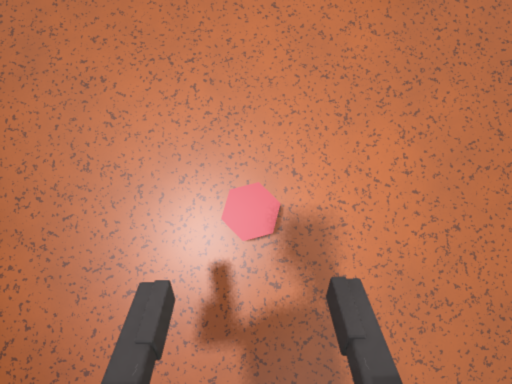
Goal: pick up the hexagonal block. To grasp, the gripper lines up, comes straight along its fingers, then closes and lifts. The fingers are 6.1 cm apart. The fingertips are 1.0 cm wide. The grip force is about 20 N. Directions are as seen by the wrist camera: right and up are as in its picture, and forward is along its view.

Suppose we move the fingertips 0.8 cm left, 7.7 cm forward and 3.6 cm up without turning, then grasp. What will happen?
It's held firmly, and lifts cleanly.

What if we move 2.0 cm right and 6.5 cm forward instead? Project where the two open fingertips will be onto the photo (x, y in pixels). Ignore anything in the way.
(235, 252) and (331, 250)

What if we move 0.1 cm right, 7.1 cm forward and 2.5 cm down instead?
(207, 288) and (300, 286)

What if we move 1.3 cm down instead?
(173, 321) and (327, 318)

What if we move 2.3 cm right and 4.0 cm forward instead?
(238, 263) and (350, 261)

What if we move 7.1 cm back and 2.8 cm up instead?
(3, 273) and (467, 265)

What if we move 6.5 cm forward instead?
(204, 252) and (300, 251)

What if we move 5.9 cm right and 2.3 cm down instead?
(323, 347) and (476, 343)

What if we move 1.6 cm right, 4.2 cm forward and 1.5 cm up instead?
(226, 235) and (337, 233)
